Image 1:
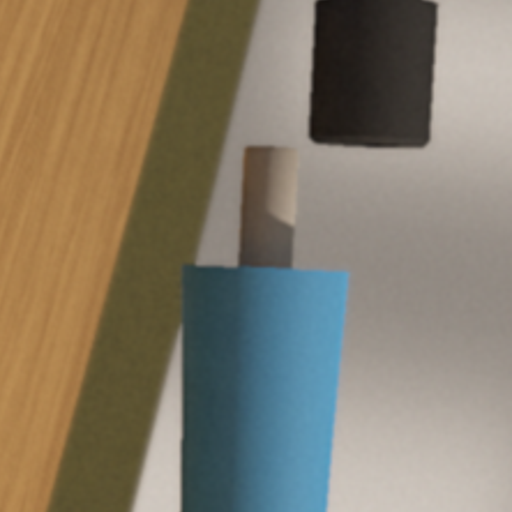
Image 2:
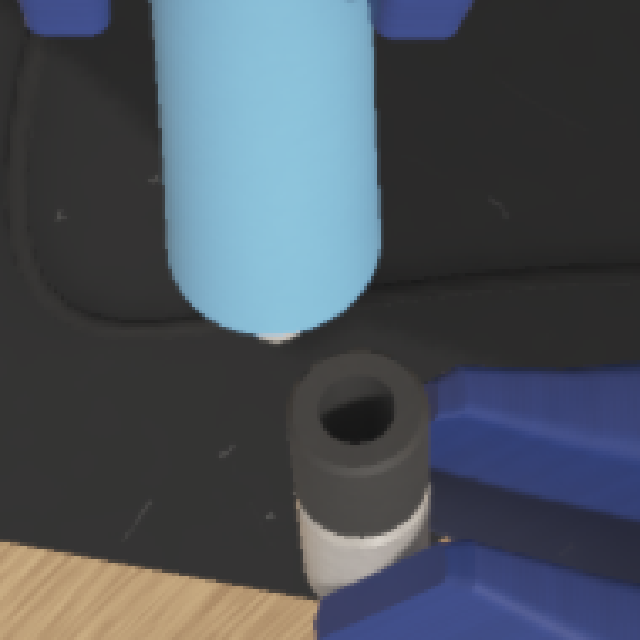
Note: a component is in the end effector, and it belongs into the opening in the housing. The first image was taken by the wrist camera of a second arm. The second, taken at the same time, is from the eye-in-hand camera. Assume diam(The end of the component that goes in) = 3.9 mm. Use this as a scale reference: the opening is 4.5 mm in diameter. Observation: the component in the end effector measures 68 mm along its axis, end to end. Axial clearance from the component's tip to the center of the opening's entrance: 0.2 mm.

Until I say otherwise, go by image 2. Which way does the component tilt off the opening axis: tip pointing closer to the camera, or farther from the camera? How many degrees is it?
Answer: 0°

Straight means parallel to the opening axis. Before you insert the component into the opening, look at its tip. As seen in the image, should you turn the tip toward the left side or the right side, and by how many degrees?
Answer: The right side, 2 degrees

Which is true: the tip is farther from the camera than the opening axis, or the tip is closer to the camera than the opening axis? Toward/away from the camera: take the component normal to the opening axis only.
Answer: Farther
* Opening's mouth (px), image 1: (368, 145)
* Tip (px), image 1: (271, 147)
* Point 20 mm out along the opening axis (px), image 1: (352, 441)
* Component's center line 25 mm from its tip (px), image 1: (253, 502)
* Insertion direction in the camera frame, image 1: [0.04, -0.99, -0.13]
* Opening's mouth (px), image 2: (356, 409)
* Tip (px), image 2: (276, 313)
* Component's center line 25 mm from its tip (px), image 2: (264, 68)
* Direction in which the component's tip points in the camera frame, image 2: [0.14, 0.34, 0.93]
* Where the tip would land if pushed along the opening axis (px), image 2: (277, 315)
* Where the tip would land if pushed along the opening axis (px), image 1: (271, 144)
